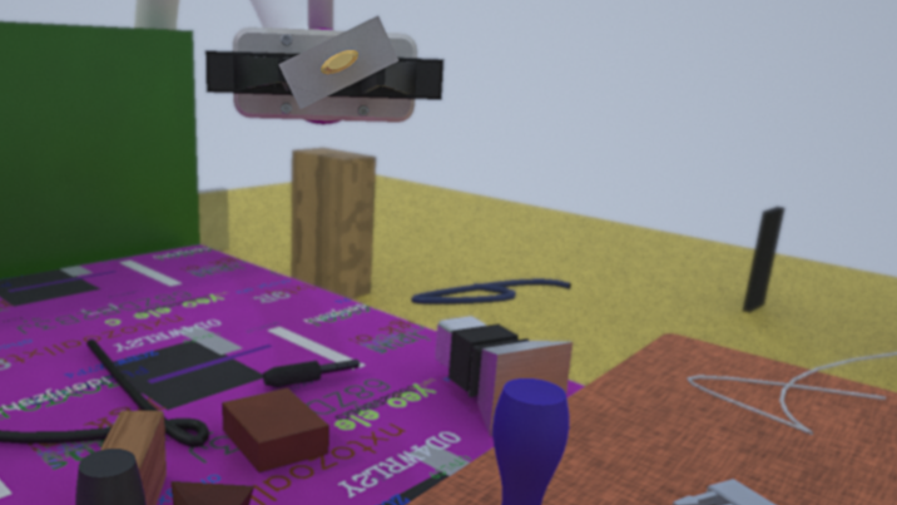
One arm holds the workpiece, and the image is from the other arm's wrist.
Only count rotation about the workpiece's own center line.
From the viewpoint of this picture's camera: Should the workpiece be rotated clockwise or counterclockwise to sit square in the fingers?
clockwise
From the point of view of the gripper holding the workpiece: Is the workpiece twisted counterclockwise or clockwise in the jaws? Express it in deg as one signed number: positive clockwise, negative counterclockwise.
27
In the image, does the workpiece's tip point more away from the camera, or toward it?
toward
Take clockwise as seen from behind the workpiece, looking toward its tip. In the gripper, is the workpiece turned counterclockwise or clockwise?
clockwise
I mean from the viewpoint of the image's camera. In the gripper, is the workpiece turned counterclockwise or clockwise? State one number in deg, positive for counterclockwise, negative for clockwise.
27
